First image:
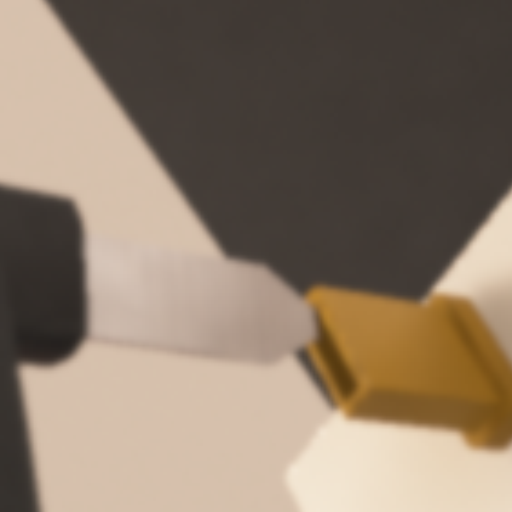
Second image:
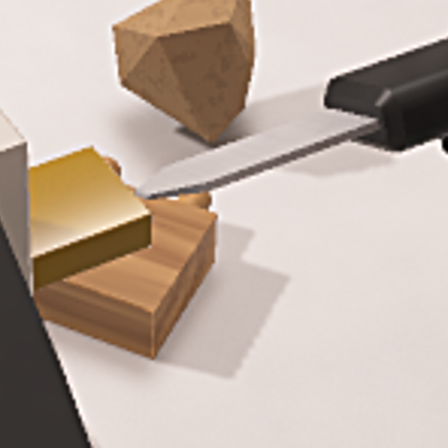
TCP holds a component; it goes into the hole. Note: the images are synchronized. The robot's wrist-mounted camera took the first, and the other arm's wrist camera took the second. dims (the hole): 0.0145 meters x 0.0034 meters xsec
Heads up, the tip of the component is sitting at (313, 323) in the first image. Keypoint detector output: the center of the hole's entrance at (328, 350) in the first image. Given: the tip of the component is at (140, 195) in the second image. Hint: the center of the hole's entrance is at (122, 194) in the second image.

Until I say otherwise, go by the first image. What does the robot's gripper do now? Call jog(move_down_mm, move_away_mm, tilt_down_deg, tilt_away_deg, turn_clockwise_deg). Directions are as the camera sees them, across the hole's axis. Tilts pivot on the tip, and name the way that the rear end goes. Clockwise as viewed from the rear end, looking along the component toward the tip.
jog(3.1, 1.0, 1, 0, -26)
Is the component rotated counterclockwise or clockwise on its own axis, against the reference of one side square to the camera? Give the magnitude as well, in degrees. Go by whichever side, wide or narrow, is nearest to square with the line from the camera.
22° counterclockwise
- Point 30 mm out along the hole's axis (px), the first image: (143, 325)
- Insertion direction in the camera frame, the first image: [0.83, 0.25, 0.49]
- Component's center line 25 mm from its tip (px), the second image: (283, 144)
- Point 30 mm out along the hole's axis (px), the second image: (296, 130)
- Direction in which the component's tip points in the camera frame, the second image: [-0.91, 0.28, -0.32]
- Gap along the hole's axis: 3.9 mm
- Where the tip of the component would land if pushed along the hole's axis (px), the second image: (117, 204)
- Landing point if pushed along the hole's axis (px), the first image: (335, 326)
